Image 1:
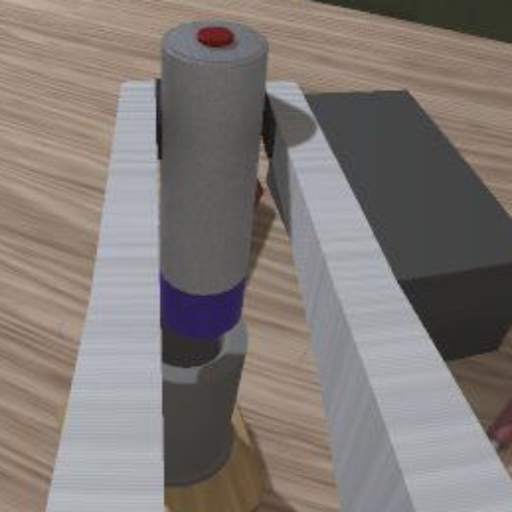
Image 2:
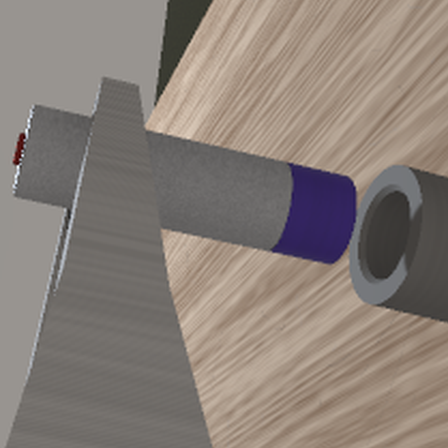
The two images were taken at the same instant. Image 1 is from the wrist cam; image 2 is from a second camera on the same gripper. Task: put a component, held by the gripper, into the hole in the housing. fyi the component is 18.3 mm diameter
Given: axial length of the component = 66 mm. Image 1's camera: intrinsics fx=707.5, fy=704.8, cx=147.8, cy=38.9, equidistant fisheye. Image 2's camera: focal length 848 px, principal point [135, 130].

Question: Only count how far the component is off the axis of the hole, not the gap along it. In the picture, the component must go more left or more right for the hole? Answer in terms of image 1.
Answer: More left
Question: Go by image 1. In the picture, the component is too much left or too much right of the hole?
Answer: Too much right
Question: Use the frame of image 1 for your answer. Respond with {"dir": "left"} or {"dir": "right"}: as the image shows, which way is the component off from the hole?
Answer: {"dir": "right"}
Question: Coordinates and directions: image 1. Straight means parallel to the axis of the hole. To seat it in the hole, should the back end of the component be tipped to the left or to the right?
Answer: right
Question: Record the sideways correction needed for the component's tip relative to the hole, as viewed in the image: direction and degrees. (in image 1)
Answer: Left, 2°
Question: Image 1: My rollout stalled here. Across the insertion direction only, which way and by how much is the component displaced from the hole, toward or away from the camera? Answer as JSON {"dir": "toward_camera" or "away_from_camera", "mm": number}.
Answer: {"dir": "toward_camera", "mm": 2.6}
